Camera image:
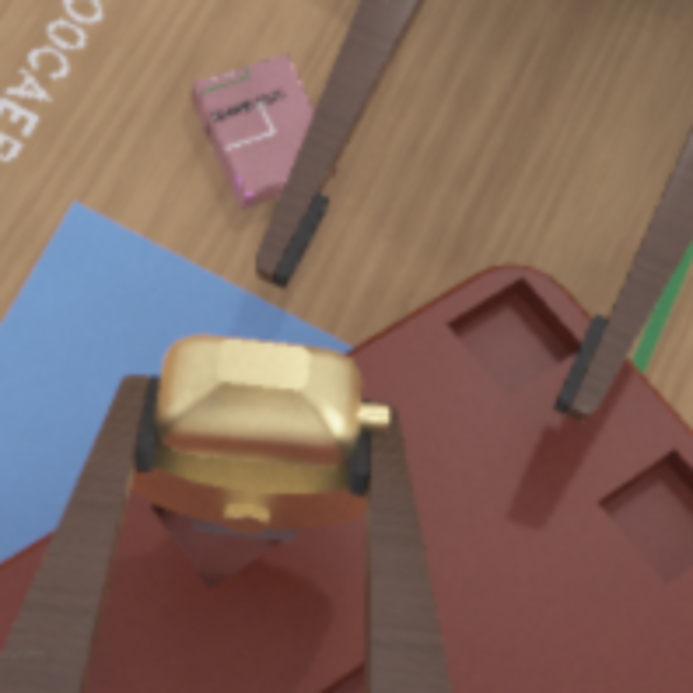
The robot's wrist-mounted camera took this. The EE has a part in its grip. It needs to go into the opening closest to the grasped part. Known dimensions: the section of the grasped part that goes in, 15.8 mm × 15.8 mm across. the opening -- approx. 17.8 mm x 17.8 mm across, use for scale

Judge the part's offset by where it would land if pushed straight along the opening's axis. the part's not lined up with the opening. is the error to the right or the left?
to the right
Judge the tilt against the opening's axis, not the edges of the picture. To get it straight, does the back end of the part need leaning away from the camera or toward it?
Toward the camera
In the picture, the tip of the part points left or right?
left
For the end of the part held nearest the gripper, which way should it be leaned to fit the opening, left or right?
left
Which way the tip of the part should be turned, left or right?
It should be turned to the right.
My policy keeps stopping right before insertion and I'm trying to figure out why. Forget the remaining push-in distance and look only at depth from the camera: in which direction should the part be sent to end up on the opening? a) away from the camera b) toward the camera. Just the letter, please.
a
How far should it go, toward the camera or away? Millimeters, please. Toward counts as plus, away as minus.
-1.8 mm
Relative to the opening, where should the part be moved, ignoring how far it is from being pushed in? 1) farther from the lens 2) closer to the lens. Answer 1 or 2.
1
